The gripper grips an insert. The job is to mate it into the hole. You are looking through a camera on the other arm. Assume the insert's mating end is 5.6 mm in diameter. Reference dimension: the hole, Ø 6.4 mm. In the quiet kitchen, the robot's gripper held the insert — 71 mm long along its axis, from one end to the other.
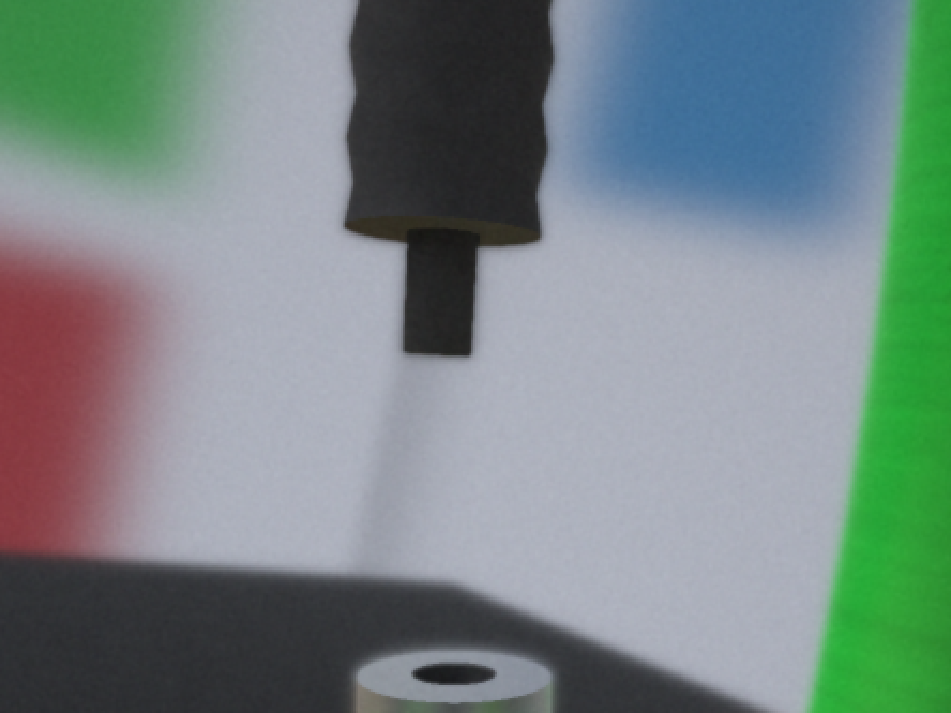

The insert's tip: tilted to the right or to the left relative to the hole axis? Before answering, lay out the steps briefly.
Tip at (436, 356)
20 mm back along its center line: (450, 79)
If it were straight, that would be at (436, 83)
The difference has a component of 14.4 px to the right
At about 13.47 px/mm, that's 14.4 / 13.47 = 1.1 mm
Its tail end leans asin(1.1 / 20) = 3° that way, so its tip points to the left
=> left
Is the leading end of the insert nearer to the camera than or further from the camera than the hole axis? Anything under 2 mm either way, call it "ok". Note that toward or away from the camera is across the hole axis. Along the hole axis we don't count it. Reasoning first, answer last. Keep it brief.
Tip at (436, 356), hole at (454, 673)
Gap along the axis ≈ 25.1 mm
Pushed straight in, it lands at (437, 671)
Its miss has a component of 2.3 px further from the camera
Scale that way ≈ 3.31 px/mm
Offset = 2.3 / 3.31 = 0.7 mm
=> ok
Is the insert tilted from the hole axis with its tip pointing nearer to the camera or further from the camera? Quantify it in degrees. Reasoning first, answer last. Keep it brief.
If it were straight, the insert would be seen about 94° from end-on
It's seen about 91° from end-on
Its tail end leans 94 - 91 = 3° nearer to the camera, so its tip points further from the camera
=> 3° further
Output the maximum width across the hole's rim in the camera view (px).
79
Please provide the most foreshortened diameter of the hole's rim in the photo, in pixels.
21
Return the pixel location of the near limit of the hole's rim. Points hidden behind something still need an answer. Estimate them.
(454, 684)
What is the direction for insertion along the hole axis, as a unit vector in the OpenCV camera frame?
[0.00, 0.99, 0.14]
